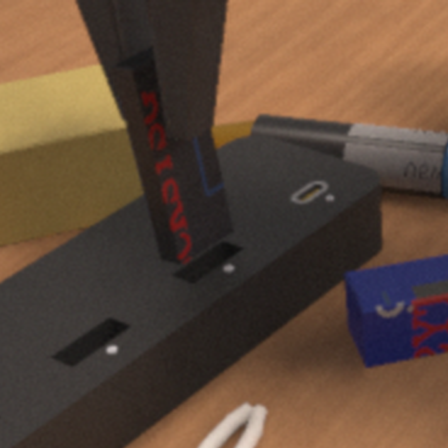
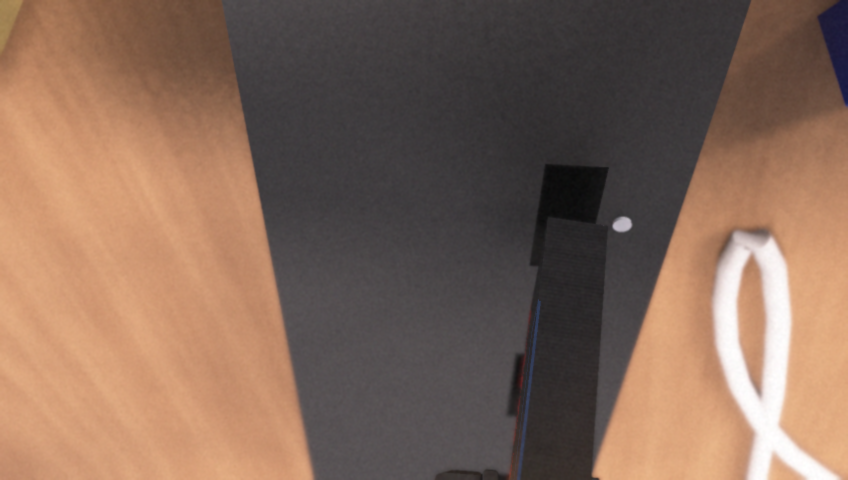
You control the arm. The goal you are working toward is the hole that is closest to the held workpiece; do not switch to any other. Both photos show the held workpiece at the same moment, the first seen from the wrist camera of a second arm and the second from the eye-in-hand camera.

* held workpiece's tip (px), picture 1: (198, 246)
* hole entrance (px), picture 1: (208, 261)
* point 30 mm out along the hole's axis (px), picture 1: (187, 133)
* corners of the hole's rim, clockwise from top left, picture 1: (171, 275), (222, 240), (244, 248), (193, 284)
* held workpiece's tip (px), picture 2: (566, 270)
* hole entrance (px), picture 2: (566, 219)
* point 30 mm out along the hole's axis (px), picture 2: (576, 470)
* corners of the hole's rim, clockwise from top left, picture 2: (545, 163), (609, 167), (585, 269), (529, 266)
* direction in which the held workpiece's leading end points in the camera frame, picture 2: [0.17, -0.76, 0.63]
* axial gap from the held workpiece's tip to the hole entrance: 5 mm
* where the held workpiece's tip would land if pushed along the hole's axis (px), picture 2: (564, 234)
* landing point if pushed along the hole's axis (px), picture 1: (201, 266)
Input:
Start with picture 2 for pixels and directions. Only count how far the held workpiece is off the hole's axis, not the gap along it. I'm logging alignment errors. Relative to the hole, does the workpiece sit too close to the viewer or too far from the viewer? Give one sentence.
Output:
It sits too far from the viewer.
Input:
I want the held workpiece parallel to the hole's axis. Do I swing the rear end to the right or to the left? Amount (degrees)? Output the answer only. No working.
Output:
6° right
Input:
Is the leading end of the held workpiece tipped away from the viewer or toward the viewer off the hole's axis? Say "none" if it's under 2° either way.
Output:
none
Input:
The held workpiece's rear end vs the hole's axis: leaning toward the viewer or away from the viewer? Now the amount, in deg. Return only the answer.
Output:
1° toward
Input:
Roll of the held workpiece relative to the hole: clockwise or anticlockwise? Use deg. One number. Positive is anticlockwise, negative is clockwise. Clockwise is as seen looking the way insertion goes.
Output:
-1
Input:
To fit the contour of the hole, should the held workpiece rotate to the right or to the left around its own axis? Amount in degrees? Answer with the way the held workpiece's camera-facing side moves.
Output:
1° left
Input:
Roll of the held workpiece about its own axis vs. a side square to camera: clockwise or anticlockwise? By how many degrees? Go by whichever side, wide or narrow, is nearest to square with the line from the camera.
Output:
5° clockwise
